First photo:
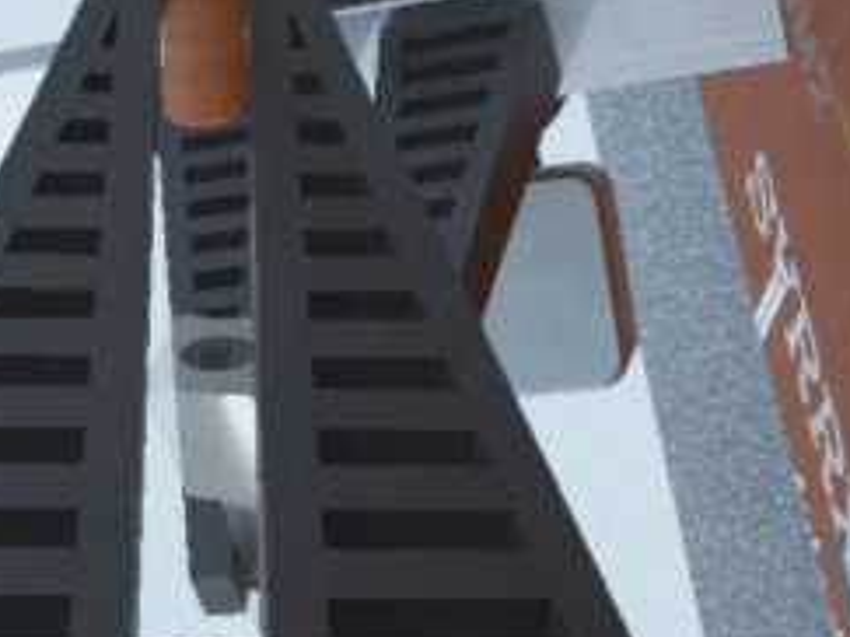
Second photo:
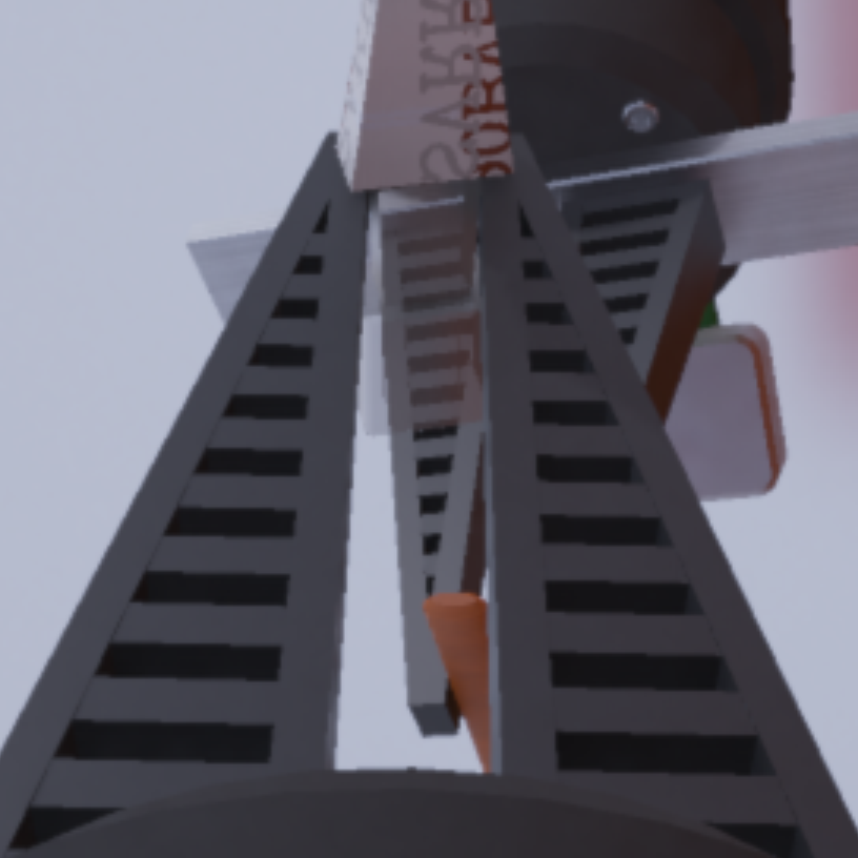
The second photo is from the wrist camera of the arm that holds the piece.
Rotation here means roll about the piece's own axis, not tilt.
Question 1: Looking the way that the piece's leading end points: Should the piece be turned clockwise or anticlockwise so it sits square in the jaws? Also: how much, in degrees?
Clockwise, 13 degrees
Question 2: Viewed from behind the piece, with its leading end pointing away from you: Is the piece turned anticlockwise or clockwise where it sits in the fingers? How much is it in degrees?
Anticlockwise, 13 degrees
